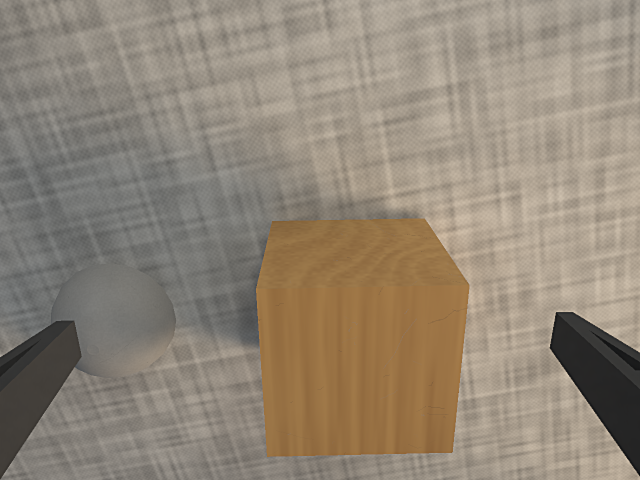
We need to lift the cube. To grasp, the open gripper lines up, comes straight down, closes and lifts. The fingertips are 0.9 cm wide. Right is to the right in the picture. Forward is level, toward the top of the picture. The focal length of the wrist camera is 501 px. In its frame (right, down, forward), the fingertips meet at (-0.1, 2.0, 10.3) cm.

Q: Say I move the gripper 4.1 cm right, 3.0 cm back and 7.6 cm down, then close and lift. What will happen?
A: A finger hits the cube on the way in.

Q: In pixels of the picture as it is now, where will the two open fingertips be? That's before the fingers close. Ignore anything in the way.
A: (293, 298) and (557, 294)

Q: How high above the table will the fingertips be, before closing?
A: 1.3 cm
